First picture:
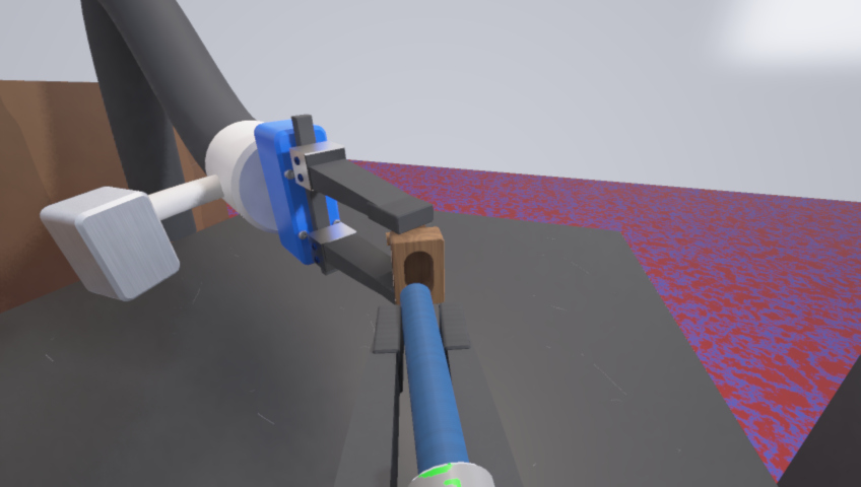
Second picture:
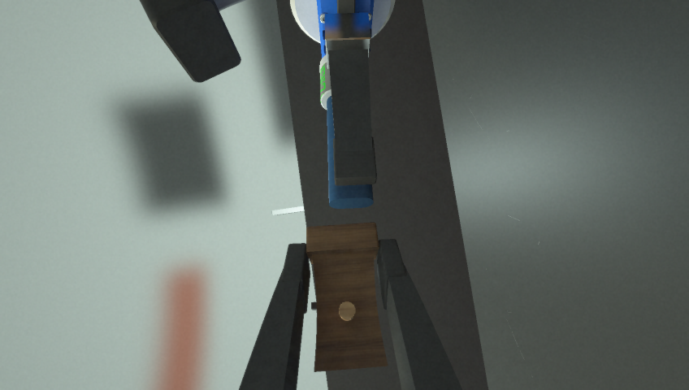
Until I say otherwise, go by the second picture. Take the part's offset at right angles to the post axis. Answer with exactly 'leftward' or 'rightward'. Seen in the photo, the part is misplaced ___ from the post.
leftward
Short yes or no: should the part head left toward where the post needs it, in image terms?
No
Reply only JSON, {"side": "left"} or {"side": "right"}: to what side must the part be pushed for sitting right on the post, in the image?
{"side": "right"}
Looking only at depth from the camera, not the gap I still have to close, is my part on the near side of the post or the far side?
It's on the far side.
